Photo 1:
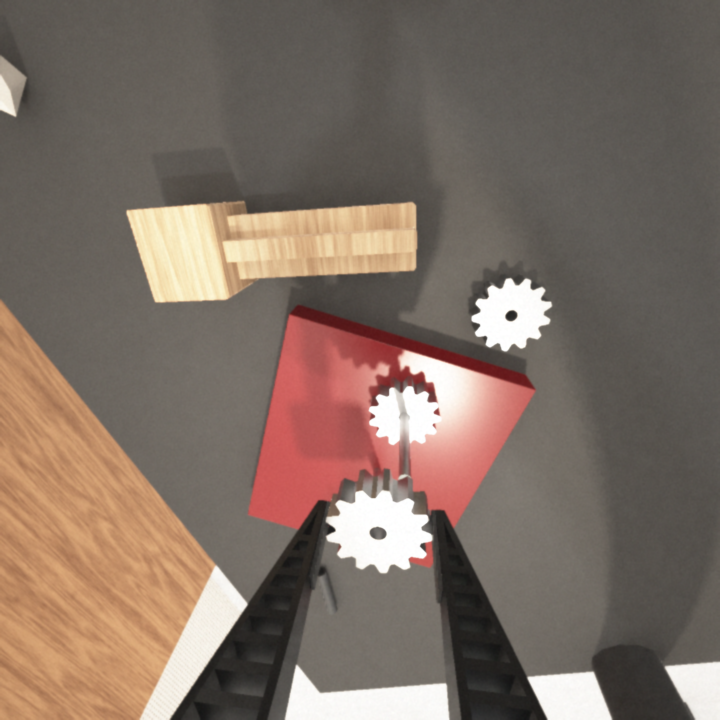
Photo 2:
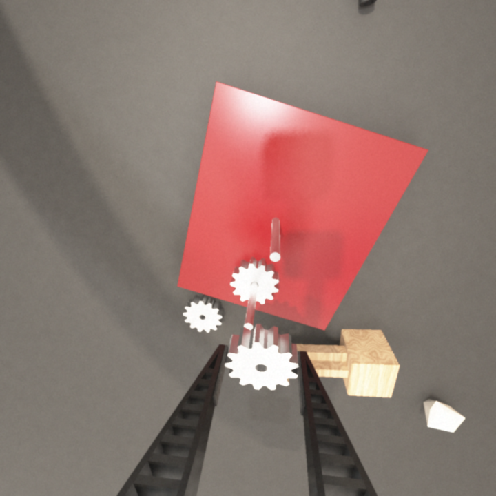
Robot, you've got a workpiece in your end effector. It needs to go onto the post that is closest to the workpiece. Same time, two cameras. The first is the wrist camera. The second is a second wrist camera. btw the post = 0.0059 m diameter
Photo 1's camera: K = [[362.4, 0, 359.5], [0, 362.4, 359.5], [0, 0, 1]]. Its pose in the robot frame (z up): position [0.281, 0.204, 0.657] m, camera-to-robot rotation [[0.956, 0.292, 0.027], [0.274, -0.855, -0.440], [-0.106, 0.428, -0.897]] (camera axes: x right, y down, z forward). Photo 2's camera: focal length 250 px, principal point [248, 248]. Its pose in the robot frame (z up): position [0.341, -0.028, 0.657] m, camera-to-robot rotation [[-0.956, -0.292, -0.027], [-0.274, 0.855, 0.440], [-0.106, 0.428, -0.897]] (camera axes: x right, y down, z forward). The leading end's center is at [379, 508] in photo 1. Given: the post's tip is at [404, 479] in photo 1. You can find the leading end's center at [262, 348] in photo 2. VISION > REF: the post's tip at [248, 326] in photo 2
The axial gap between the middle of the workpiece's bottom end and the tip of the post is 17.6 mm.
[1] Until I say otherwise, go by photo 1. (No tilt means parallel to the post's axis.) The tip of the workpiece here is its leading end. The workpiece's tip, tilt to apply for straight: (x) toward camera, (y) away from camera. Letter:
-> x
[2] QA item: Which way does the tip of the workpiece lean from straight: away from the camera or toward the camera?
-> The tip leans 4.3° away from the camera.
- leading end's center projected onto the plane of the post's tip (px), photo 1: [382, 478]
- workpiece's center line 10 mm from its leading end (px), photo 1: [378, 527]
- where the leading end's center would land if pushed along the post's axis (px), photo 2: [263, 327]
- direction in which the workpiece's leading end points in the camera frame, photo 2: [0.10, -0.50, 0.86]
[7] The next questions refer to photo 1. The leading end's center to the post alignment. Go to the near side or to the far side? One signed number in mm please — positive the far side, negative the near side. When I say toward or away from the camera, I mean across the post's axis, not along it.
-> 0.0
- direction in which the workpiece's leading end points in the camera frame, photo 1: [0.11, -0.36, 0.93]
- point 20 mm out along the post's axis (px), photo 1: [405, 515]
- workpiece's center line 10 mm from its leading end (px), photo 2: [261, 363]
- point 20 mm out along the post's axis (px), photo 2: [244, 350]
